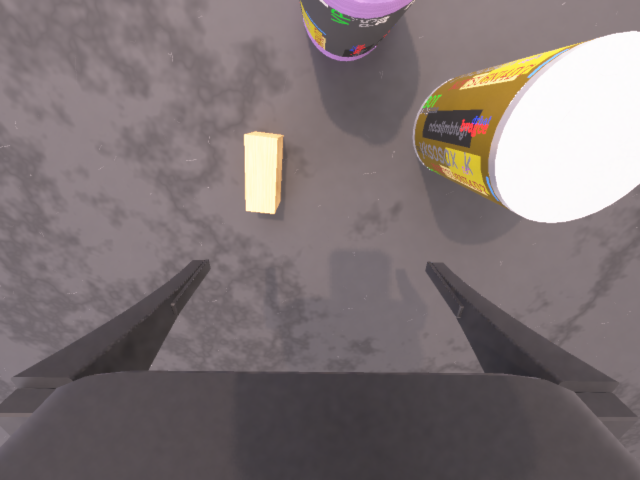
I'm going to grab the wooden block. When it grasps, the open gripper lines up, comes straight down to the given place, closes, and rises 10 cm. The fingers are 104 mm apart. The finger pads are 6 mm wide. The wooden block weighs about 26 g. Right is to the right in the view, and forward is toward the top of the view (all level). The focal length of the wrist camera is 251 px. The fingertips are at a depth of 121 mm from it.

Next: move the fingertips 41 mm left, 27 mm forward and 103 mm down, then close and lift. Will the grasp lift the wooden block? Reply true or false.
true

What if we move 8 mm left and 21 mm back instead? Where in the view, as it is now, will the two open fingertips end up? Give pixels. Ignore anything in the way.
(202, 297) and (403, 299)

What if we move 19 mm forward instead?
(201, 227) and (433, 230)
